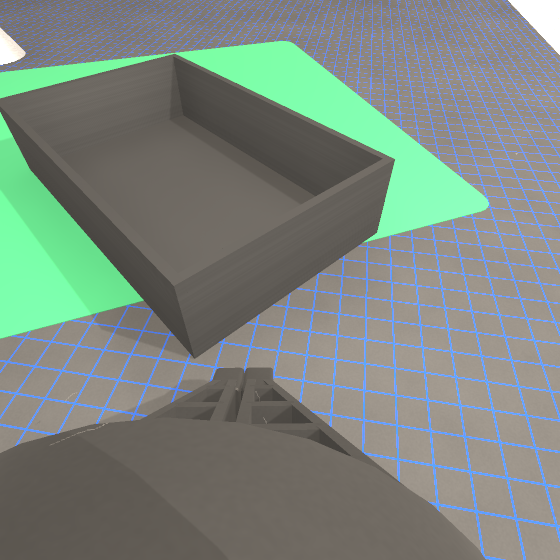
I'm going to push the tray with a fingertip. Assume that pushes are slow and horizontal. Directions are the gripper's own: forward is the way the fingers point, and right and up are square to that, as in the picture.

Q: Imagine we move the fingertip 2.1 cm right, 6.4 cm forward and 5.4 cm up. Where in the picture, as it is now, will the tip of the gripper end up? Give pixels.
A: [294, 234]

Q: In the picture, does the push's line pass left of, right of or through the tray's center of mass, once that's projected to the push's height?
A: Right of it

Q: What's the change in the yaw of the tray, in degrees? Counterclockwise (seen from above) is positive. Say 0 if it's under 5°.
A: 15
